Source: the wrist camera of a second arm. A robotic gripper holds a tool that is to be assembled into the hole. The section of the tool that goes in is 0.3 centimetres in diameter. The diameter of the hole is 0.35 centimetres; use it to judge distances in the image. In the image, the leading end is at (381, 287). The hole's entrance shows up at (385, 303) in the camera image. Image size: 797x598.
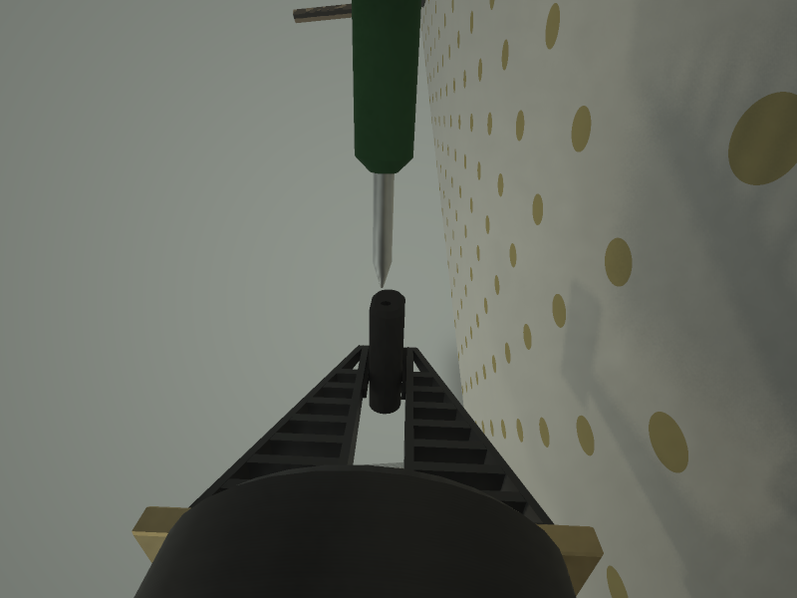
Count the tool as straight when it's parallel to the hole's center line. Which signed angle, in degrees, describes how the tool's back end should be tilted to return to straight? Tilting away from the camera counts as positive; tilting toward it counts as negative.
+4°

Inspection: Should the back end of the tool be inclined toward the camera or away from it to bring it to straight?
The back end should be inclined 4° away from the camera.

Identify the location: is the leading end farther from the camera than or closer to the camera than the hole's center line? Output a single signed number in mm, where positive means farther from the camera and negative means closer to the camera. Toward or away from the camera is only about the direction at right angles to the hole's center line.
-57.6

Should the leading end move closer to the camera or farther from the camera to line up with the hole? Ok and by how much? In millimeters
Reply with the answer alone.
Farther, 57.6 mm

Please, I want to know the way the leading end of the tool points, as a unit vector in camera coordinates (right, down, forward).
[-0.04, 0.88, 0.48]

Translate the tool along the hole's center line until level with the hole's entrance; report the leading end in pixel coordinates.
(379, 426)

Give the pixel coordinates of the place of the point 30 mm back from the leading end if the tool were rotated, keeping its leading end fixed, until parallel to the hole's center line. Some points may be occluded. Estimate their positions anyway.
(385, 76)
